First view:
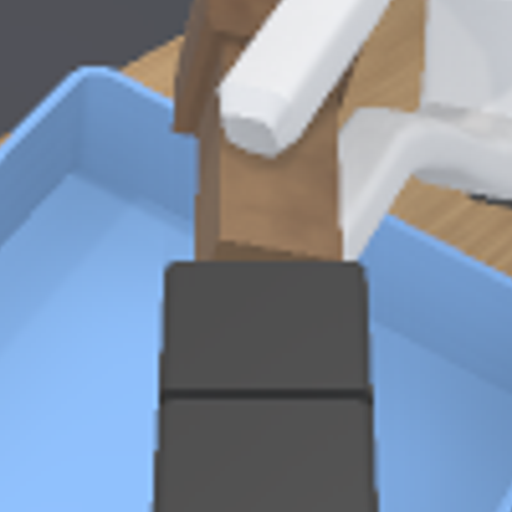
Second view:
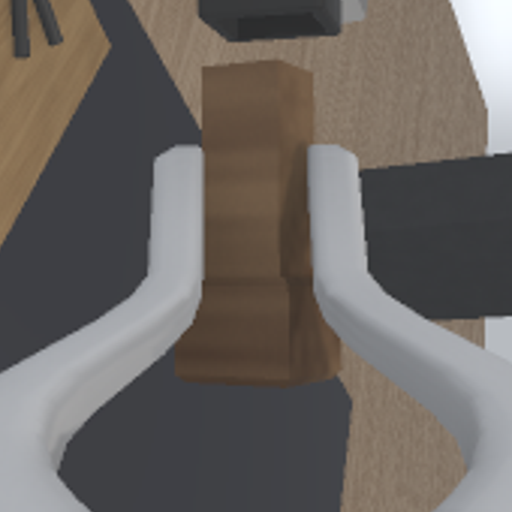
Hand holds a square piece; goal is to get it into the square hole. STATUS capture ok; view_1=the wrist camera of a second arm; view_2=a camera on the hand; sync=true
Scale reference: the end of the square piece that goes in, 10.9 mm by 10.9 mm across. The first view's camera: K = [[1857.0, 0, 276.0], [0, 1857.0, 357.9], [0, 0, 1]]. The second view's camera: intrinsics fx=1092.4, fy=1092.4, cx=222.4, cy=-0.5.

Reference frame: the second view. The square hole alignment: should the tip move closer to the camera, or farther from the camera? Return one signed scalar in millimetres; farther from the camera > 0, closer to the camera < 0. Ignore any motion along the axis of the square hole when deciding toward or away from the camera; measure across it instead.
-0.4
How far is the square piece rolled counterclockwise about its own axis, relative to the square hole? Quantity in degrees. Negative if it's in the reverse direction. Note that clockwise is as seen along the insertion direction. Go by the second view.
14
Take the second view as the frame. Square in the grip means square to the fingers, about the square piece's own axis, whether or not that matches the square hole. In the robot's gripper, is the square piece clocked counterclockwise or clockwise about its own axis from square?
counterclockwise
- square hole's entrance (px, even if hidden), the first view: (265, 326)
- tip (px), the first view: (265, 293)
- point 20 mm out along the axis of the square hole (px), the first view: (265, 163)
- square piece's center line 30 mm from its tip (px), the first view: (265, 72)
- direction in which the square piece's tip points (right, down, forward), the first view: [0.00, 0.74, -0.67]
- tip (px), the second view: (258, 69)
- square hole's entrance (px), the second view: (272, 27)
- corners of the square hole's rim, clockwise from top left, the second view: (214, 19), (310, 13), (326, 33), (238, 39)
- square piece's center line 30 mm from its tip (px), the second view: (259, 307)
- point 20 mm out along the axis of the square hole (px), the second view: (275, 179)
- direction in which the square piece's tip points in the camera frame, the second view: [0.00, -0.97, 0.25]
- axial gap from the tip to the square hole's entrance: 5.6 mm
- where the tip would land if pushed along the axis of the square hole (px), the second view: (257, 28)
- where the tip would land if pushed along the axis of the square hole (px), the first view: (265, 341)
